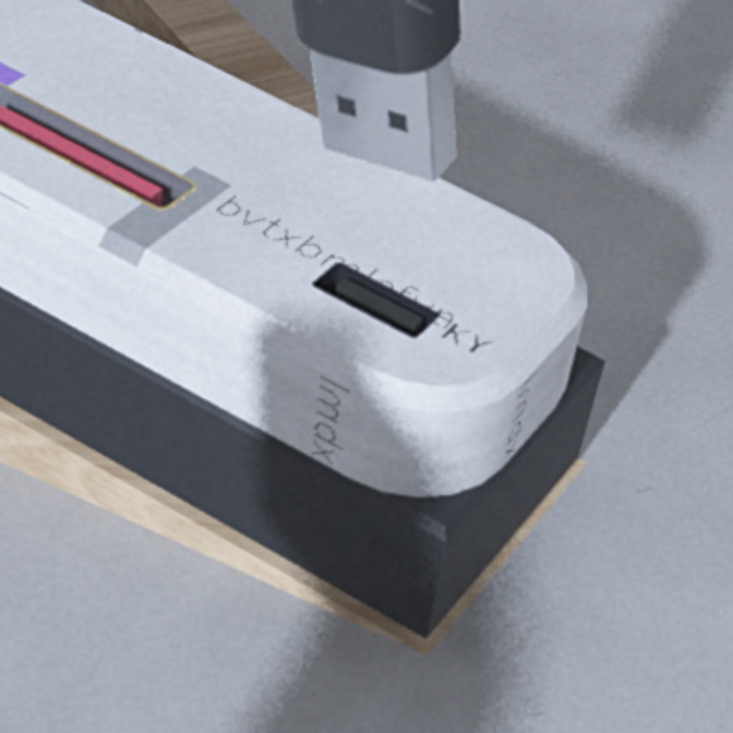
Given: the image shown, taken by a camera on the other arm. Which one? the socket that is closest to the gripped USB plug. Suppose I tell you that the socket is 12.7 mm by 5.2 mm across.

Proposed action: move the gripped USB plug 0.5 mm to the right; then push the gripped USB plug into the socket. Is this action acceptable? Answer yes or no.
No. Tilt the gripped USB plug's rear end 11 degrees to the right, pivoting on its tip. Turn it 3 degrees clockwise, as seen from its rear end. Then make that move, and push it straight in.

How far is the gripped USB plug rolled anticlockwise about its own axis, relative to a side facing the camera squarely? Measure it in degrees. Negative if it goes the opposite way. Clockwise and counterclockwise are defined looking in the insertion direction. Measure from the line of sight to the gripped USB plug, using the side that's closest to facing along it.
-33
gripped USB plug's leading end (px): (389, 153)
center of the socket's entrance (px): (375, 299)
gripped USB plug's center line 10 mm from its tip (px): (380, 58)
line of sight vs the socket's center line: 50 degrees
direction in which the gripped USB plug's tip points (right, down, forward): [0.02, 0.64, 0.77]

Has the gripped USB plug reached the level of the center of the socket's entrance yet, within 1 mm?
no
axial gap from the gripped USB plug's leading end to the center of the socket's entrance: 17.8 mm
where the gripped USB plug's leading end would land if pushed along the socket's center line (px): (370, 301)
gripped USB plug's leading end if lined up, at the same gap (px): (395, 151)
